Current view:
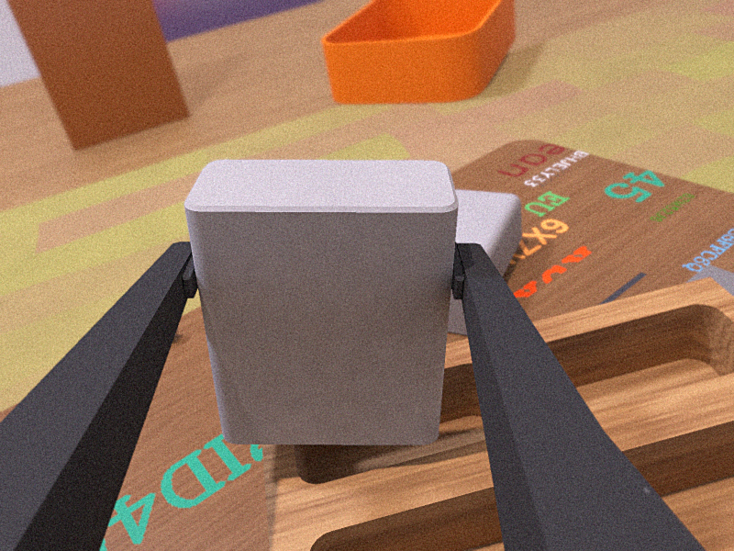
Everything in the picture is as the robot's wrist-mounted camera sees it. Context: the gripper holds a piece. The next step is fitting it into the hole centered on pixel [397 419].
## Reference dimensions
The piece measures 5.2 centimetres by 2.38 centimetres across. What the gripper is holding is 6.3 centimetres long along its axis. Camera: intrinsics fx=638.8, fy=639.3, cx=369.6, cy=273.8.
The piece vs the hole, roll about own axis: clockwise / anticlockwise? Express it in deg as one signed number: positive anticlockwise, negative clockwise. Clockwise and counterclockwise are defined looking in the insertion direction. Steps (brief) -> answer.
Across its lower end, its midline runs from (232, 410) to (432, 411)
Matched to the hole, that would run from (230, 424) to (429, 397)
So it's rolled about 11° clockwise
Answer: -11

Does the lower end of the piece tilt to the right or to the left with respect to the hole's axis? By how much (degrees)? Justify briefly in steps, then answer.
Lower end at (332, 411)
50 mm back along its center line: (326, 237)
If it were straight, that would be at (287, 244)
The difference has a component of 39.5 px to the right
At about 4.79 px/mm, that's 39.5 / 4.79 = 8.2 mm
Its back end leans asin(8.2 / 50) = 9° that way, so its lower end points to the left
Answer: Left, 9°

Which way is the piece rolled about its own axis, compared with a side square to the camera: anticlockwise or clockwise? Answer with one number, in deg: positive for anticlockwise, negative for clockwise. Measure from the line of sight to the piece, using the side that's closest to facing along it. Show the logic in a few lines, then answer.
Across its lower end, its midline runs from (232, 410) to (432, 411)
Square to the camera, that would run from (231, 416) to (431, 406)
So it's rolled about 4° clockwise
Answer: -4

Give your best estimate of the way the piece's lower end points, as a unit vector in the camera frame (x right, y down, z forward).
[0.00, 0.84, 0.54]

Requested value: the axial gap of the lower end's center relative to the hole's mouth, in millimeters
9.2 mm

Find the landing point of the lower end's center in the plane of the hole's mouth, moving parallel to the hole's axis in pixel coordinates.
(339, 435)
